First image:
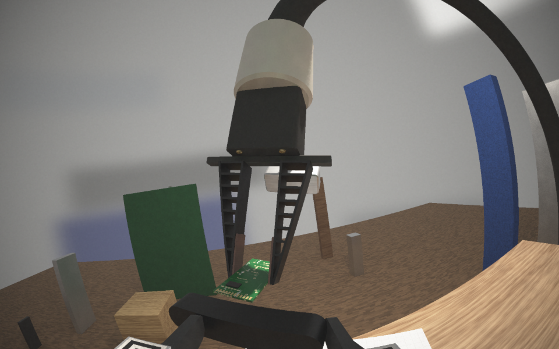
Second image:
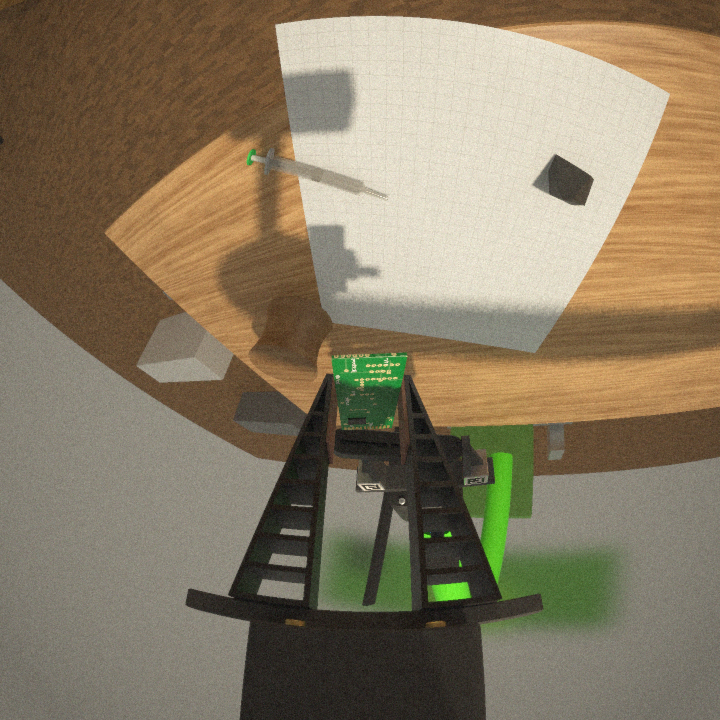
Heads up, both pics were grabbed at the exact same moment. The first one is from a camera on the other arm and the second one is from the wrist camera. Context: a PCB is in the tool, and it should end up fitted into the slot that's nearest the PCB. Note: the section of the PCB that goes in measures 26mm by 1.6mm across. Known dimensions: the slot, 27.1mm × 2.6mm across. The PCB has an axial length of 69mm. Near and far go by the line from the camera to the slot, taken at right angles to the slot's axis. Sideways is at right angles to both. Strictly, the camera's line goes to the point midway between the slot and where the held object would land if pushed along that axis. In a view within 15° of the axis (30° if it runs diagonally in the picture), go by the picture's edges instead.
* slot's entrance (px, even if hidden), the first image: (214, 307)
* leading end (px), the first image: (231, 296)
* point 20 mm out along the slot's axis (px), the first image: (231, 289)
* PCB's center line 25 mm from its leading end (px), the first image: (247, 281)
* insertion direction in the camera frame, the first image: [-0.31, 0.11, -0.94]
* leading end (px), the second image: (366, 427)
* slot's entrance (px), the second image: (363, 443)
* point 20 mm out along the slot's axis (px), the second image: (366, 435)
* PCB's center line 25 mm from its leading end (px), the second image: (367, 408)
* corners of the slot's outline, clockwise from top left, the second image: (340, 439), (387, 443), (387, 447), (339, 443)
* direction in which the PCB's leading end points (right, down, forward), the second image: [0.00, 0.54, 0.84]
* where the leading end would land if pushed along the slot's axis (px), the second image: (364, 435)
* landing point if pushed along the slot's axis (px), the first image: (216, 313)

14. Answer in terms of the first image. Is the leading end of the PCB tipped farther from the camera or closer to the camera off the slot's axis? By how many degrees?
7° closer

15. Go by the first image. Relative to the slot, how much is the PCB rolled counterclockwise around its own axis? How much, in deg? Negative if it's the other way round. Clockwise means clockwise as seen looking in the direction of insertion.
+7

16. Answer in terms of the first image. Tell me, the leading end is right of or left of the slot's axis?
right

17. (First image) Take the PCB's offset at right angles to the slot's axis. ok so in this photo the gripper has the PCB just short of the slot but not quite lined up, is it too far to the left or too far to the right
too far to the right

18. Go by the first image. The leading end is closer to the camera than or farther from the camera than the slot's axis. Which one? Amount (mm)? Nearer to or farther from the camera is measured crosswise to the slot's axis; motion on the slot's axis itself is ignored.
3.4 mm farther

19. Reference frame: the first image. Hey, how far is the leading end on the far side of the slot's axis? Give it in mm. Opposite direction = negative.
+3.4

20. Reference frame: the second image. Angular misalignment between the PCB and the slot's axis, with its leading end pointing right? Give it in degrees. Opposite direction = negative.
+3
